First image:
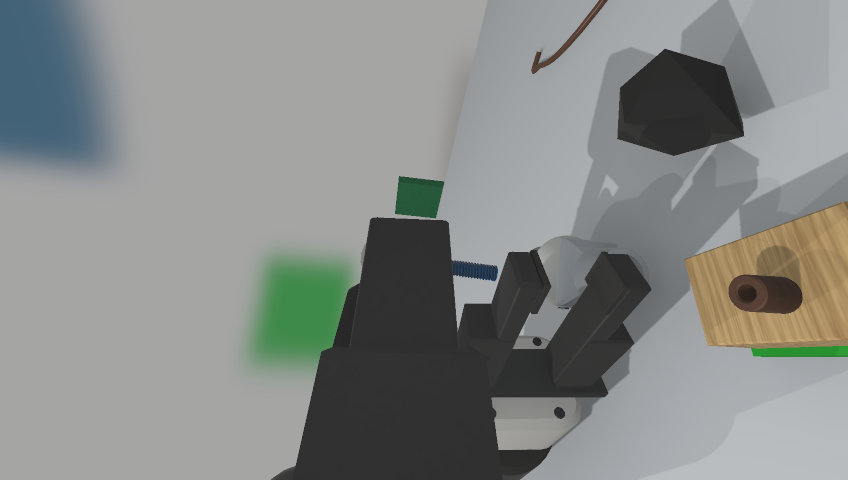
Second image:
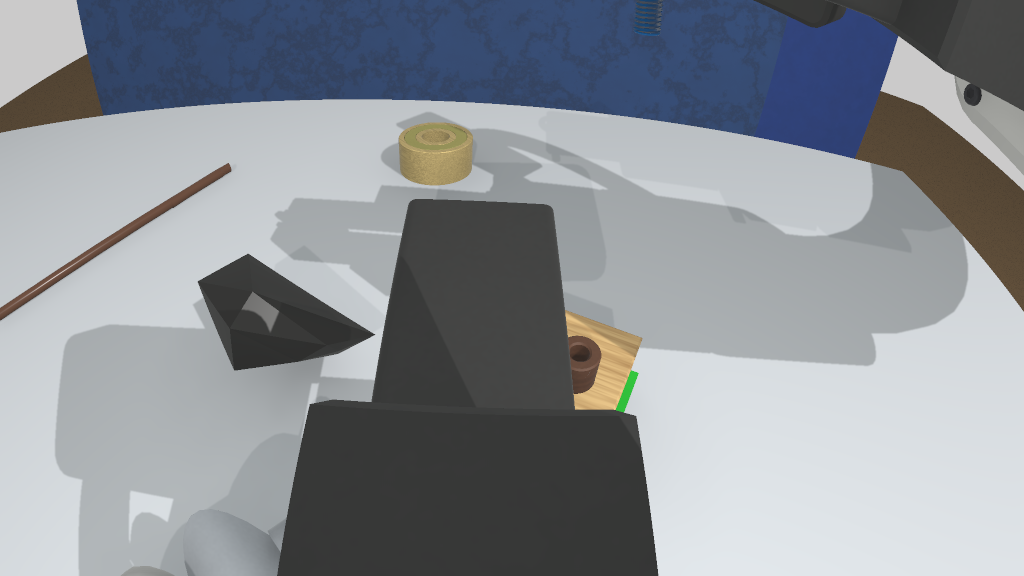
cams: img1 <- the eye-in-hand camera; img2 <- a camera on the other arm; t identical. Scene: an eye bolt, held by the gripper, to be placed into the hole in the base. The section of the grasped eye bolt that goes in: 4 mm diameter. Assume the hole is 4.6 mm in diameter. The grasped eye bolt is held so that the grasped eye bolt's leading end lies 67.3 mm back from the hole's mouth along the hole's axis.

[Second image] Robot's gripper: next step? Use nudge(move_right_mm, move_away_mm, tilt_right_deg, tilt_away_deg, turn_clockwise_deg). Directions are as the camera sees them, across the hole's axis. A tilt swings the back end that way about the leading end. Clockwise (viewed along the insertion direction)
nudge(-0.8, -4.3, 4, -2, 0)
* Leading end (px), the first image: (495,273)
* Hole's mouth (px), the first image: (745,292)
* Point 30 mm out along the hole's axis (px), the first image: (633,286)
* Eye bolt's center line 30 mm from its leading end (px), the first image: (372,256)
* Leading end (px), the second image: (646,32)
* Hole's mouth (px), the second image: (579,352)
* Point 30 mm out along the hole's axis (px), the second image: (602,247)
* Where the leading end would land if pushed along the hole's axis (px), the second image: (586,337)
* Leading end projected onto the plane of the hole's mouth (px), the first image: (763,289)
